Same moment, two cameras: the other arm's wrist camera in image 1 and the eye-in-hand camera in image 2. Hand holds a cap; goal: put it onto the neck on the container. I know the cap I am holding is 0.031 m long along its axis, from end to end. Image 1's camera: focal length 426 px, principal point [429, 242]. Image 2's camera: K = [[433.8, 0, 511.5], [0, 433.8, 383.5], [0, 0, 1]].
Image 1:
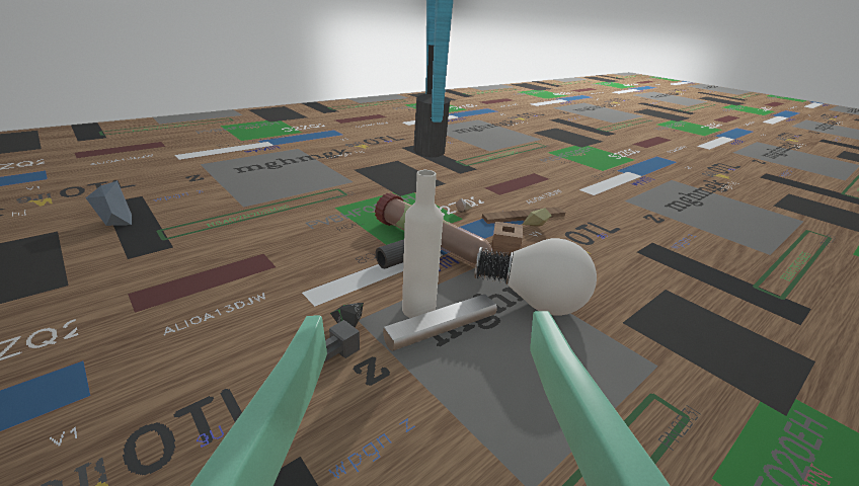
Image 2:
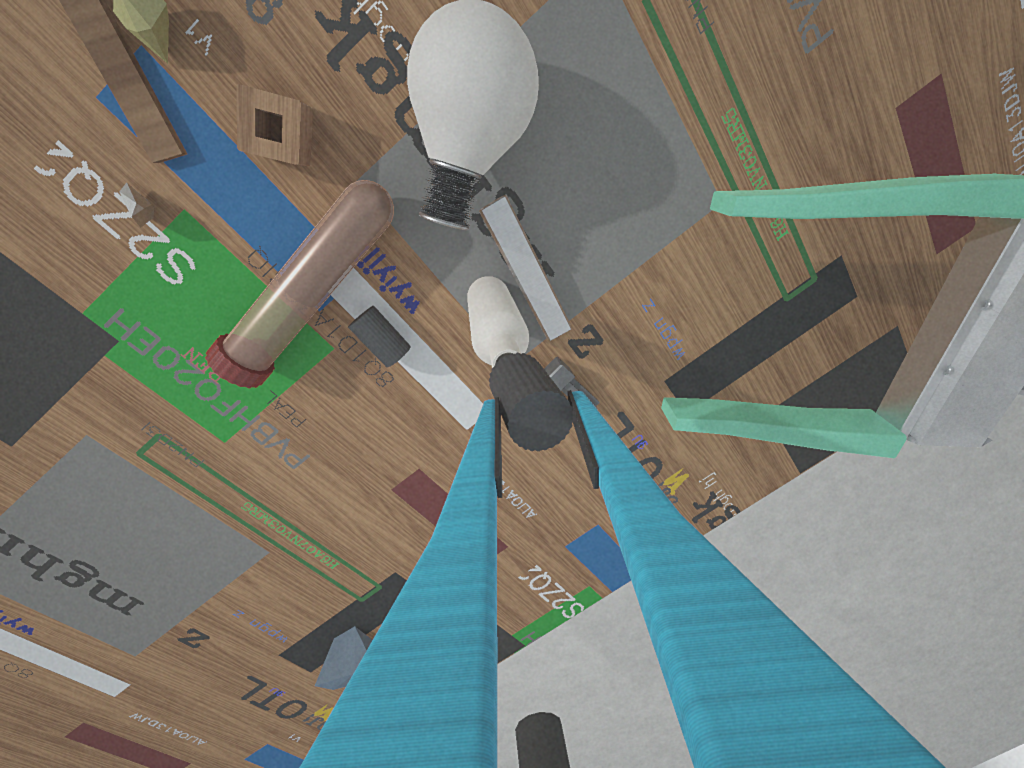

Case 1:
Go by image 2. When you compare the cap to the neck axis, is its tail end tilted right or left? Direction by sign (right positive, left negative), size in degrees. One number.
6
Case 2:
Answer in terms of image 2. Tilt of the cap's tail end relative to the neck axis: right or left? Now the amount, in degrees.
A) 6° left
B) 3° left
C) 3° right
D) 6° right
D
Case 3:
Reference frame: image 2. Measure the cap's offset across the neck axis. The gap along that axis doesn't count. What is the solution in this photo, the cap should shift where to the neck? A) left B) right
A
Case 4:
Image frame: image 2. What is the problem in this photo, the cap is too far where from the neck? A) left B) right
B
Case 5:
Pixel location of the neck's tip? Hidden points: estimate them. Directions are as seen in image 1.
[426, 173]
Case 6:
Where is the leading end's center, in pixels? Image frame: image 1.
[429, 150]
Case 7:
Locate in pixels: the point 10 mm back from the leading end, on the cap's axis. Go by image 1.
[430, 135]
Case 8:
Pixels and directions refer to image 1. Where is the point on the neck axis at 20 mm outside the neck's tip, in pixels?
[428, 141]
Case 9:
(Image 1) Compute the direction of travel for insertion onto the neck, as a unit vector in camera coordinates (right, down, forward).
[-0.06, 0.87, 0.49]
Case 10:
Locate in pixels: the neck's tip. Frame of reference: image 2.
[508, 365]
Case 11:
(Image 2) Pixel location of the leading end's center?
[516, 378]
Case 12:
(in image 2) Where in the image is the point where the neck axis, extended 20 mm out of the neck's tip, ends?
[514, 387]
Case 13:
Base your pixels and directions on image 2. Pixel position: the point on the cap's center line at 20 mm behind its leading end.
[530, 404]
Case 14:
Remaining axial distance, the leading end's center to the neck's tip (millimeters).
14.7 mm
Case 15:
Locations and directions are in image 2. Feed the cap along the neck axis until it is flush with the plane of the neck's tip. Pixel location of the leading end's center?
[511, 363]
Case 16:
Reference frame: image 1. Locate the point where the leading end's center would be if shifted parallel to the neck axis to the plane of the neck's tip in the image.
[427, 173]
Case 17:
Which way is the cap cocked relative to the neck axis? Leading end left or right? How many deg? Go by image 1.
1° left
